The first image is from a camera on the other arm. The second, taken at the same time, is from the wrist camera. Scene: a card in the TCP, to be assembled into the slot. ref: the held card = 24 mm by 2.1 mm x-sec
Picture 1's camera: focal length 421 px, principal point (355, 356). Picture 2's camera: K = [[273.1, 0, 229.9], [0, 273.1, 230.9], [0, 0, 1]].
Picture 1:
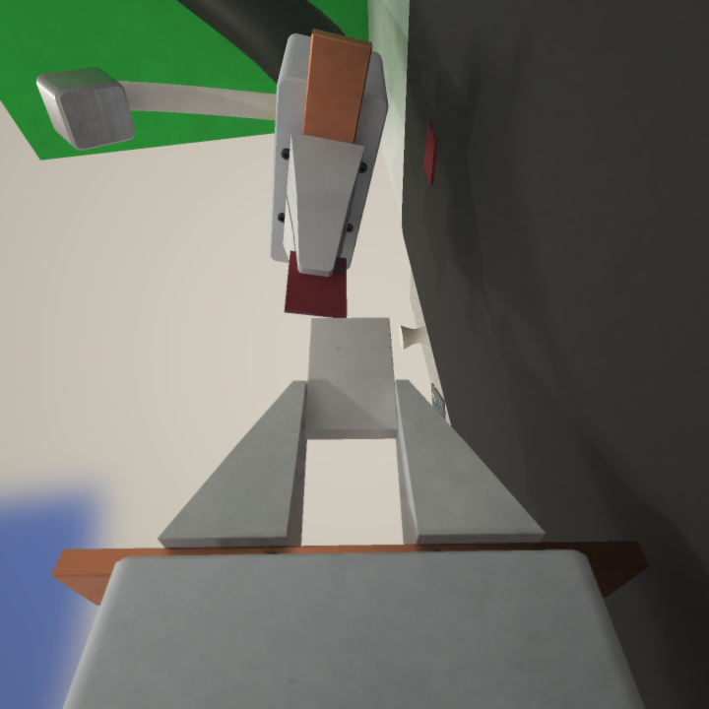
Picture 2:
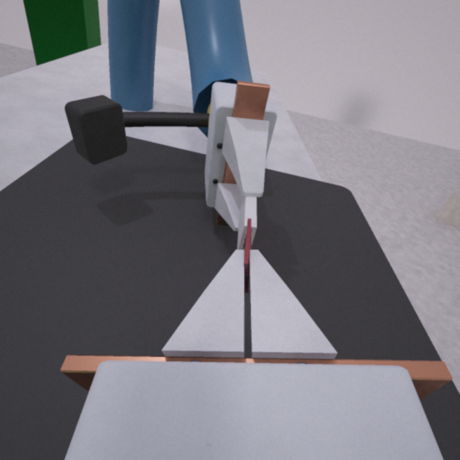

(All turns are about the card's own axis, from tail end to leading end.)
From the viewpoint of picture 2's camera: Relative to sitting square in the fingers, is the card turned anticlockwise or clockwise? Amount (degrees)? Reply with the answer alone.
0°
